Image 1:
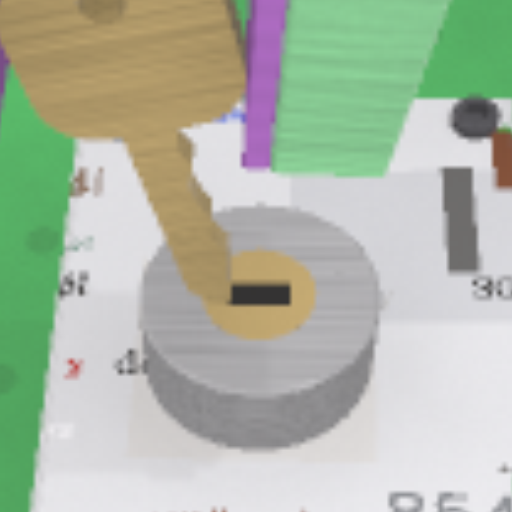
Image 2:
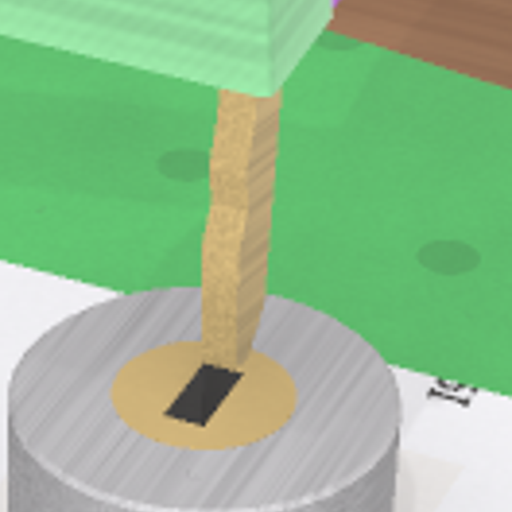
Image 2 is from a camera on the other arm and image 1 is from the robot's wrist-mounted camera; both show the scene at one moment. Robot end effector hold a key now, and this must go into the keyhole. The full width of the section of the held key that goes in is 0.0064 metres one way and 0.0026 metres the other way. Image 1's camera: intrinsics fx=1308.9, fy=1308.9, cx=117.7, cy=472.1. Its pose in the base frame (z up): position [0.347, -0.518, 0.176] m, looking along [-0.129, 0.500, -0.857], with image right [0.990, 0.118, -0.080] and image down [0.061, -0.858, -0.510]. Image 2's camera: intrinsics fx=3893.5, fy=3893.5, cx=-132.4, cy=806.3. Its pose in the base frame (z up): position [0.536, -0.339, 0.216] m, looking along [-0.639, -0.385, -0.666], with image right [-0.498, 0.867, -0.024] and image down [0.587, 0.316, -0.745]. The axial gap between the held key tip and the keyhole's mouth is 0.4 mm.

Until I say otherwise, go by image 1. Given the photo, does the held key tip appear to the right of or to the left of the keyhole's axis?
Left
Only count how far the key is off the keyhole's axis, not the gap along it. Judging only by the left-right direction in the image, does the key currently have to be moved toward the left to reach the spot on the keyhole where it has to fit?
No
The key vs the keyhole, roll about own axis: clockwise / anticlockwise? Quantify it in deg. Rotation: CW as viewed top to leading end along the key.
0.0 degrees
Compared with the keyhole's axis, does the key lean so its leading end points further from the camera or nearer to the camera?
Further
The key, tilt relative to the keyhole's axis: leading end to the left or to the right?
Right
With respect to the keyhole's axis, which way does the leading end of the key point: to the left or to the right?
Right
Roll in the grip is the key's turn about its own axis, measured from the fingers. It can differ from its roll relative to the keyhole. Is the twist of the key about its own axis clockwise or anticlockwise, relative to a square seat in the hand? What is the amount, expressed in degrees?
Anticlockwise, 0.5 degrees
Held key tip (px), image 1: (223, 292)
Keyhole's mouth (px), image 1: (259, 294)
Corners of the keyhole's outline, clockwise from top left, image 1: (228, 283), (290, 283), (290, 305), (227, 304)
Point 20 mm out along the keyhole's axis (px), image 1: (261, 163)
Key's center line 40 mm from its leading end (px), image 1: (115, 18)
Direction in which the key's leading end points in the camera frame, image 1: [0.29, 0.46, 0.84]
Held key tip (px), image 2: (224, 358)
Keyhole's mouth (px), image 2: (203, 394)
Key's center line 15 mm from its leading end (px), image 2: (240, 146)
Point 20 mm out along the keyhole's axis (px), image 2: (214, 137)
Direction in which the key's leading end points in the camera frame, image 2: [-0.03, 0.87, 0.49]
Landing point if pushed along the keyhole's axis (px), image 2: (224, 363)
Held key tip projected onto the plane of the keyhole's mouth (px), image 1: (223, 295)
